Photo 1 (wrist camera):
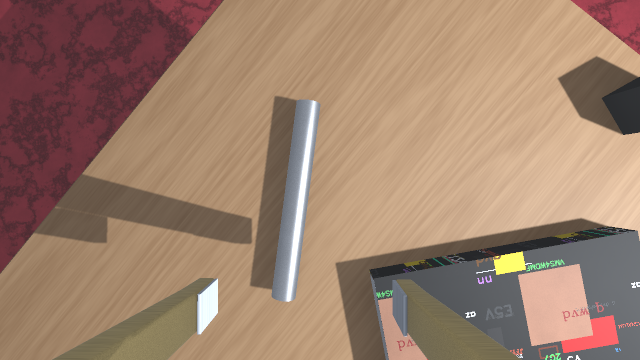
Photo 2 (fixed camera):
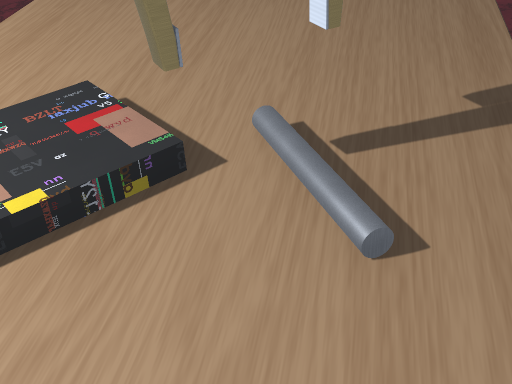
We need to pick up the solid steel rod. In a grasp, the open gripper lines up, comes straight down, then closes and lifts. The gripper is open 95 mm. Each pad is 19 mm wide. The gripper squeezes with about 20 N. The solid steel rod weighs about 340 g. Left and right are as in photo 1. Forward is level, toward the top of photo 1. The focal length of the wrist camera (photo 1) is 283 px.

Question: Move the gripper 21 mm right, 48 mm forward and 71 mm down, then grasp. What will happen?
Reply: It's held firmly, and lifts cleanly.

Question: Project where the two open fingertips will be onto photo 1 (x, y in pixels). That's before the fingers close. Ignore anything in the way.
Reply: (277, 199) and (396, 200)
